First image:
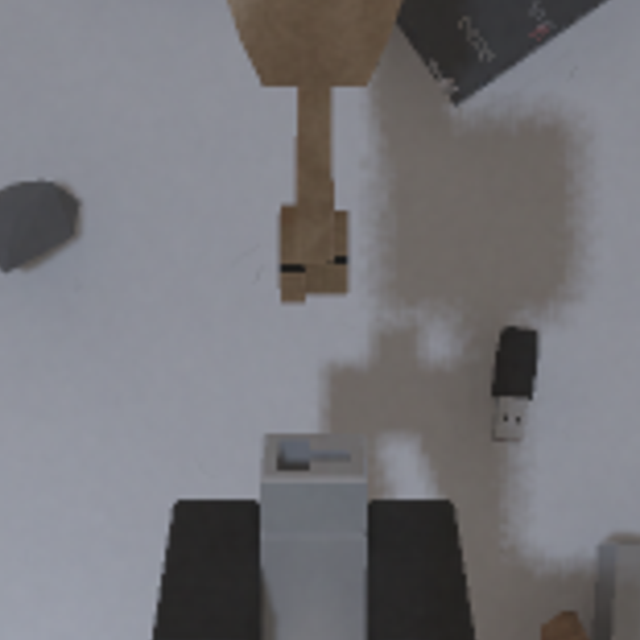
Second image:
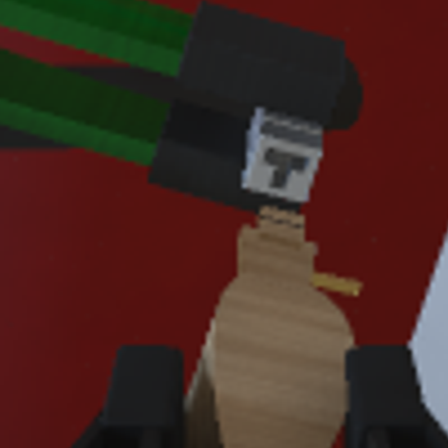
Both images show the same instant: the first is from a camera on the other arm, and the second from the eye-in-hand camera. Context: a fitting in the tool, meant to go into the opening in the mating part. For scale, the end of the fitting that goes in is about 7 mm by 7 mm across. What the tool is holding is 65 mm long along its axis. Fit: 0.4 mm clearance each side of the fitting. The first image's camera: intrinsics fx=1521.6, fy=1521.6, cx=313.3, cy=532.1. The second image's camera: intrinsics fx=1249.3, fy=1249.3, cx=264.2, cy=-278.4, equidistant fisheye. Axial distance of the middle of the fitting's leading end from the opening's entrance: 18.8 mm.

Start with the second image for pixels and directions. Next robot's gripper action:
It's lined up and straight, so slide it straight in.
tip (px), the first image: [314, 292]
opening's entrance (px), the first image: [313, 455]
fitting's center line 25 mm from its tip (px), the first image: [314, 43]
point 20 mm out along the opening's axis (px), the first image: [313, 280]
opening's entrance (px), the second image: [282, 170]
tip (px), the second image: [277, 226]
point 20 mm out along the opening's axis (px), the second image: [278, 230]
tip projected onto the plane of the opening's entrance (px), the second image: [281, 170]
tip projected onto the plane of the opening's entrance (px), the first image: [314, 455]
